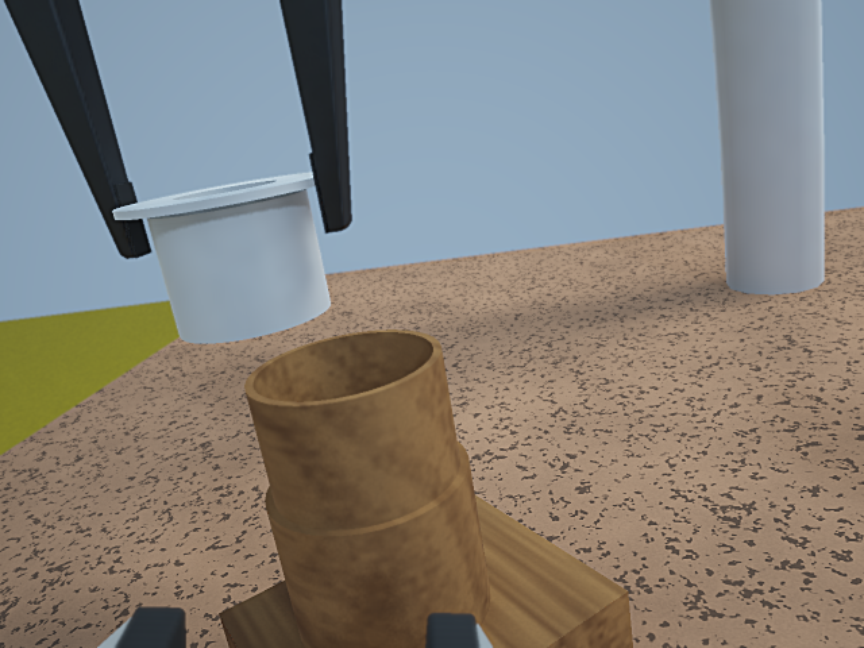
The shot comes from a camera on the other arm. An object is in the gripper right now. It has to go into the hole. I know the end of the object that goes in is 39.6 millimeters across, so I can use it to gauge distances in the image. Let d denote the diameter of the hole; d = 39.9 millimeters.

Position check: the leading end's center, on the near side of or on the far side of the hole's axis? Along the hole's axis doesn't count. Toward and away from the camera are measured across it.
far side
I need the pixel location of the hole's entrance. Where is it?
(344, 363)
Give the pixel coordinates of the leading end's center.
(256, 317)
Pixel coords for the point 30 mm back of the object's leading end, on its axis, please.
(229, 204)
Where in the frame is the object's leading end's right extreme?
(330, 301)
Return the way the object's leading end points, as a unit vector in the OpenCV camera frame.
[0.16, 0.95, 0.28]
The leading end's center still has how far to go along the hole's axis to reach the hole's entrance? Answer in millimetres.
5.0 mm
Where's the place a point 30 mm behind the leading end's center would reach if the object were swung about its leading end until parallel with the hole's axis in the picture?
(228, 205)
